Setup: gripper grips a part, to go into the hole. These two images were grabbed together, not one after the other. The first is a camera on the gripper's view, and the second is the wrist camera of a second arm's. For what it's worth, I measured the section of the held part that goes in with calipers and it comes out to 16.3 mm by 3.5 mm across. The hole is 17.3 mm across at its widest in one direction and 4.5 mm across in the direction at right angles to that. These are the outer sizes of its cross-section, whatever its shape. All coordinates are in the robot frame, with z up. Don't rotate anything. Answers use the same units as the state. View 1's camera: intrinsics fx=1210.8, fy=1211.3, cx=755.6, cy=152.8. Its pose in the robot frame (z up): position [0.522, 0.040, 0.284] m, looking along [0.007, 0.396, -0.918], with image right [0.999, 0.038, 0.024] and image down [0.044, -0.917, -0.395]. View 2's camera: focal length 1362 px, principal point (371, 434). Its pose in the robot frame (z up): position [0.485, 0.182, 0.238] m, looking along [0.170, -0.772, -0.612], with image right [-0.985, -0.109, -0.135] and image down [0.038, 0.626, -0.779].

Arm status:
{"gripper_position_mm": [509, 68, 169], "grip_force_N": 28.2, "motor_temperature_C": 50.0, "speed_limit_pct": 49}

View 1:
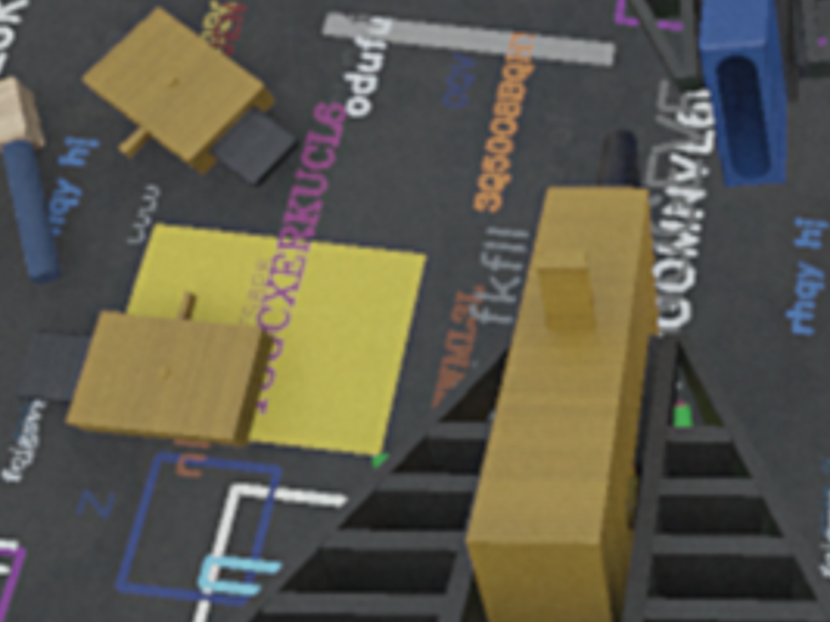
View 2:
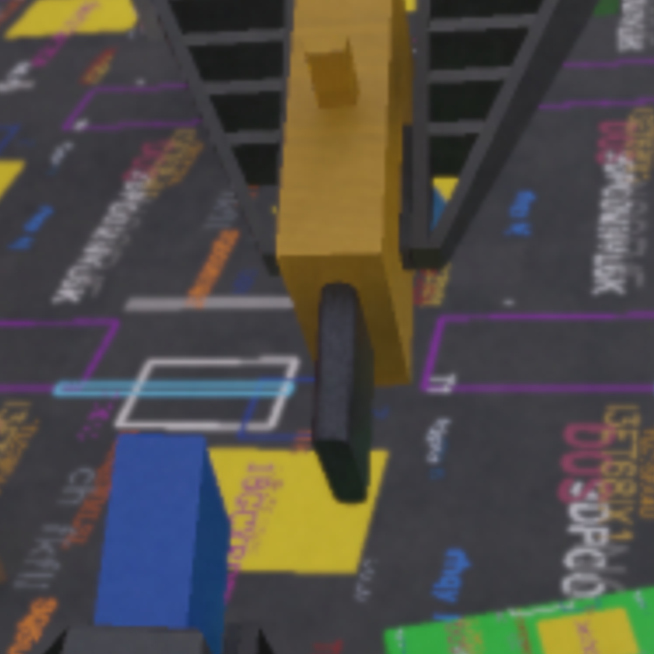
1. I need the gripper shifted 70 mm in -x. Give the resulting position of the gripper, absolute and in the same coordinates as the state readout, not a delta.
[439, 68, 169]
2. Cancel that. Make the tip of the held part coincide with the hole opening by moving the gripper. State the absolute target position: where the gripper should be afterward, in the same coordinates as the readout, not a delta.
[522, 74, 174]
